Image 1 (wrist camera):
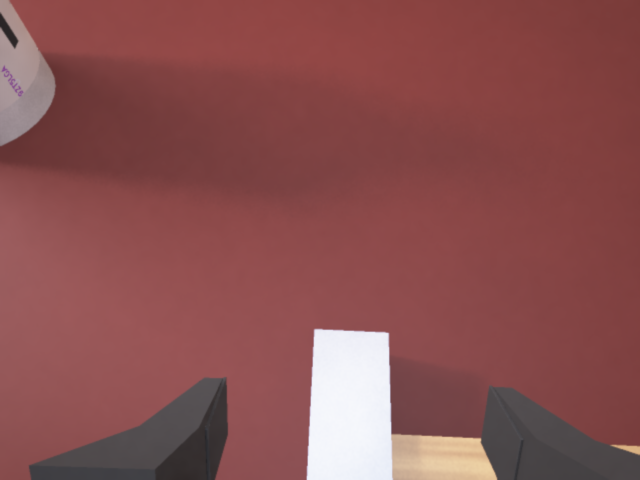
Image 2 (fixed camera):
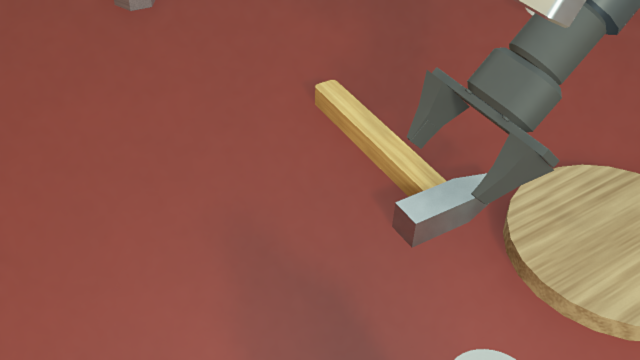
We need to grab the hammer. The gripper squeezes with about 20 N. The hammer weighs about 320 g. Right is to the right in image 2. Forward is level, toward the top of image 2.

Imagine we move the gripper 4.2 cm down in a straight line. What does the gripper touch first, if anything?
The hammer
